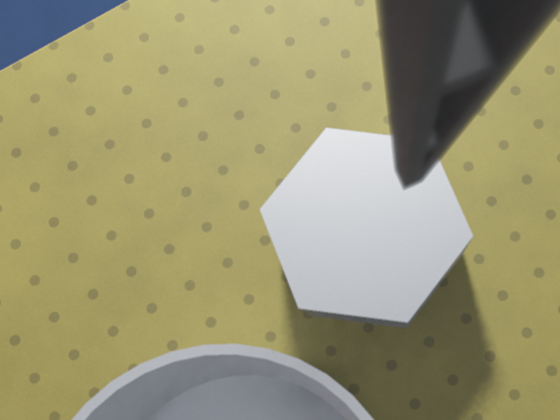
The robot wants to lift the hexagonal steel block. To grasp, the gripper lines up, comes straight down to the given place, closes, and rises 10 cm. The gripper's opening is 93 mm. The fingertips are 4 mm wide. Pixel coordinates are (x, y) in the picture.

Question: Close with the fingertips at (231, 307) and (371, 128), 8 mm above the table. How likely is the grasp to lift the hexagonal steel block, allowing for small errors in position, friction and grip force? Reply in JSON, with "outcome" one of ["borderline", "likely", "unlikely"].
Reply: {"outcome": "unlikely"}
